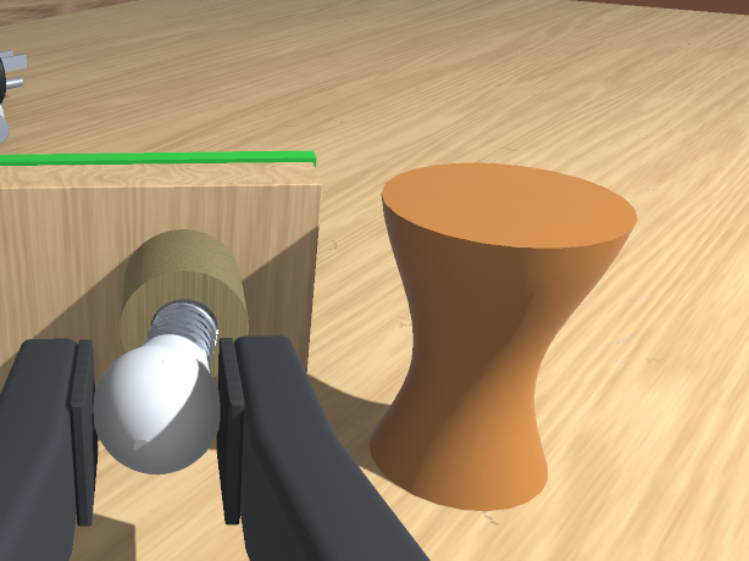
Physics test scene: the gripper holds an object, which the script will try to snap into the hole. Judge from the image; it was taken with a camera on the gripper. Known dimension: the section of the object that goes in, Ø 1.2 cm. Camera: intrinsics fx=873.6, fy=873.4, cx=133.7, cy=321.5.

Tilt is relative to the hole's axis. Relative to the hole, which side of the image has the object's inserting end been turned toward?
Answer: Right

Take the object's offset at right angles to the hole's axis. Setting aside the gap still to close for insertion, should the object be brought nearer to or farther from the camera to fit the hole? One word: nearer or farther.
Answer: farther
